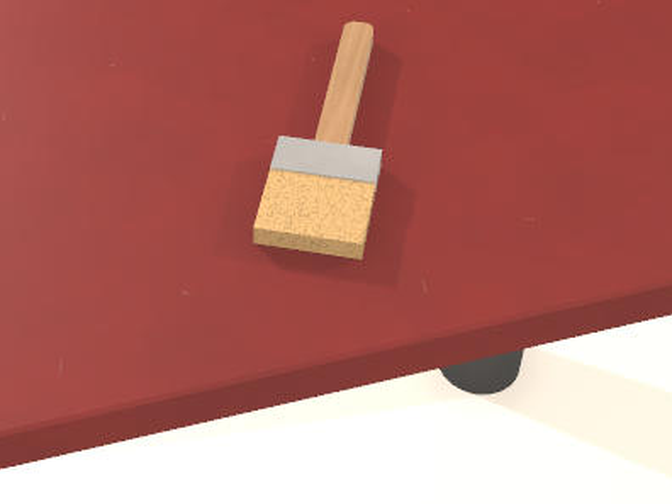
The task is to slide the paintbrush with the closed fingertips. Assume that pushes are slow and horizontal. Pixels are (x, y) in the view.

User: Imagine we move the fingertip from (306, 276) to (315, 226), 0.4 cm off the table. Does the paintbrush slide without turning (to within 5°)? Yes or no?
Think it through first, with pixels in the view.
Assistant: In the view, it goes mostly up.
The center of mass is at (329, 154).
The push's line passes through the center of mass.
Pushing up, through the center of mass, slides it with almost no turn.
Answer: Yes
